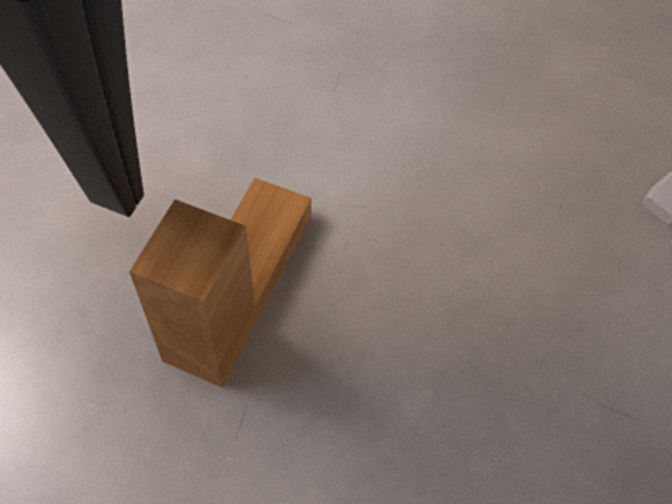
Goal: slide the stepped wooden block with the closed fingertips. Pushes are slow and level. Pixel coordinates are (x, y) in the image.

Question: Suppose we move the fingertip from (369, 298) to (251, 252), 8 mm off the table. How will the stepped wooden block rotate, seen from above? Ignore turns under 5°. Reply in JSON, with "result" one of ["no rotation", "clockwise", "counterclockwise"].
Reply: {"result": "counterclockwise"}
